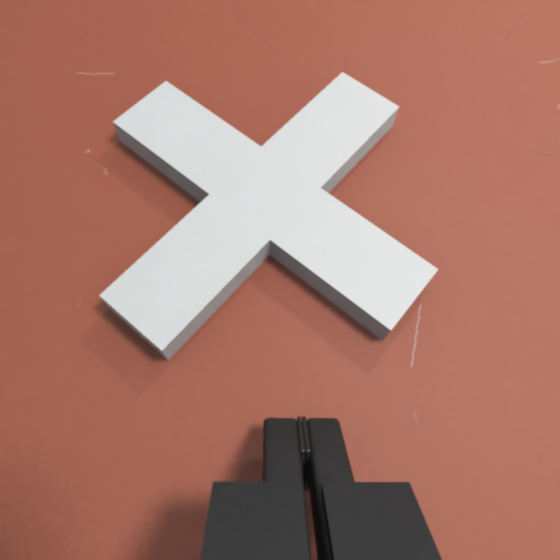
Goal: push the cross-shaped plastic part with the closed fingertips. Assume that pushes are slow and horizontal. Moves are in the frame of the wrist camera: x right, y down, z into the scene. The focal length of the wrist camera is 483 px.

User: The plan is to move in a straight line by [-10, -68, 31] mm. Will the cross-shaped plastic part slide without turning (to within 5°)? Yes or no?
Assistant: Yes

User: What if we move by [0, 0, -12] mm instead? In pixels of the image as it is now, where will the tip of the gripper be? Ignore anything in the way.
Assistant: [302, 449]

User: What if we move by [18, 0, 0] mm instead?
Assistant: [360, 435]

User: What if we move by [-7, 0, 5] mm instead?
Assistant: [276, 429]
